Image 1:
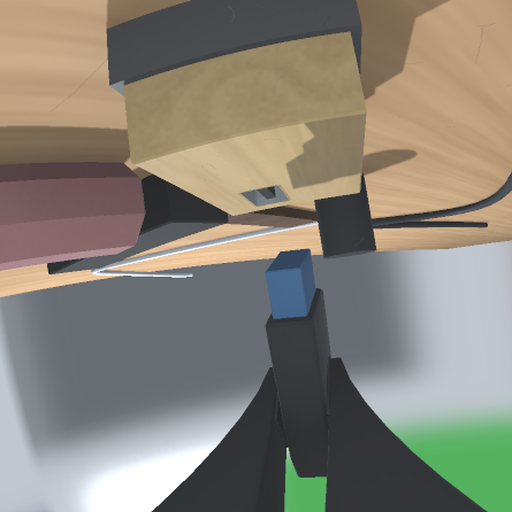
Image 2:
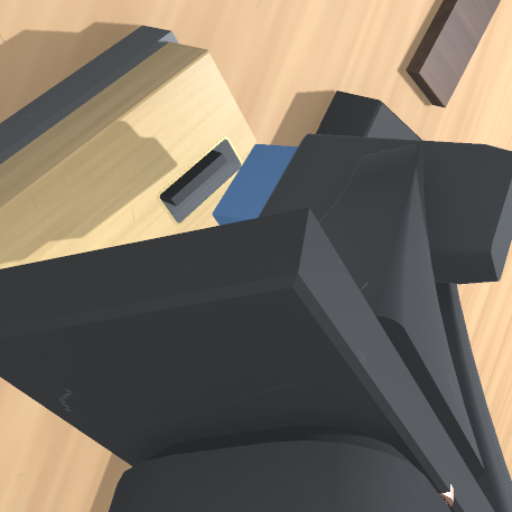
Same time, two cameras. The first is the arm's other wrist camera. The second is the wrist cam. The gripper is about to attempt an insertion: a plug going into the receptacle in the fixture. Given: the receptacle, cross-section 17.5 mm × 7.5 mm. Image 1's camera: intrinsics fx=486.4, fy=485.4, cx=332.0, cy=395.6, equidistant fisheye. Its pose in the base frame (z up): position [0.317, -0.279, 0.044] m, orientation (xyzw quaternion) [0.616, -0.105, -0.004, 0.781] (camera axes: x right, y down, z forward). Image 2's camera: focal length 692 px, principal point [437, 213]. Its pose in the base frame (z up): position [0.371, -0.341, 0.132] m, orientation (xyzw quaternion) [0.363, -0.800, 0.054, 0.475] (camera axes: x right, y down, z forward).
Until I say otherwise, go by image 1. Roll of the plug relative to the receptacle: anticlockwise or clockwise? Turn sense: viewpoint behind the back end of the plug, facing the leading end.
Anticlockwise
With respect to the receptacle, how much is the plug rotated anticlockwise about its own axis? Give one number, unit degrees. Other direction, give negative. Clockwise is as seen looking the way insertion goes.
4
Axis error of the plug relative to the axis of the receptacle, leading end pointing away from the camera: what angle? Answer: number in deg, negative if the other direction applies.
-17
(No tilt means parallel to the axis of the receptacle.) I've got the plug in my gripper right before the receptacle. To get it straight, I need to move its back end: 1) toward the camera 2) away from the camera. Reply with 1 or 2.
1
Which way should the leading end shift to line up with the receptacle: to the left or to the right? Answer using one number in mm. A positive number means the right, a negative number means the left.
-2.5
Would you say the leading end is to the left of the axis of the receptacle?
No
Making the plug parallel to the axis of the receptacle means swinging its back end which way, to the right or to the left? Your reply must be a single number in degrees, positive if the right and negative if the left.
1
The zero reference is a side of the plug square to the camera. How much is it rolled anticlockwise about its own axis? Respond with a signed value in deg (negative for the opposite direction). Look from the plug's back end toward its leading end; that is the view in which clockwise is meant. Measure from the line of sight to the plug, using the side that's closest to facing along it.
11
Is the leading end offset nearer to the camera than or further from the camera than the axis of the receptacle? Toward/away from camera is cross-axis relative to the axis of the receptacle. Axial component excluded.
Nearer
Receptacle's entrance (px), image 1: [266, 196]
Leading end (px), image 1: [289, 258]
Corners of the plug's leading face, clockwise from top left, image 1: [279, 251], [310, 248], [300, 267], [264, 271]
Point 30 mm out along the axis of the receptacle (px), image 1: [290, 335]
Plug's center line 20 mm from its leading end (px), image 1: [302, 346]
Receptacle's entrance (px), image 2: [202, 180]
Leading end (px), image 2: [241, 190]
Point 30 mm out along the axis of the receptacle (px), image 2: [311, 221]
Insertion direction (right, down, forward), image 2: [-0.80, -0.26, 0.54]
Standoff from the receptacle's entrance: 14.1 mm
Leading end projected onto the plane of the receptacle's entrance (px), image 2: [193, 172]
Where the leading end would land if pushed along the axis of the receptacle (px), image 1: [278, 193]
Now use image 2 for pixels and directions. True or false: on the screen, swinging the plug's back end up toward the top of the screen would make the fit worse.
True
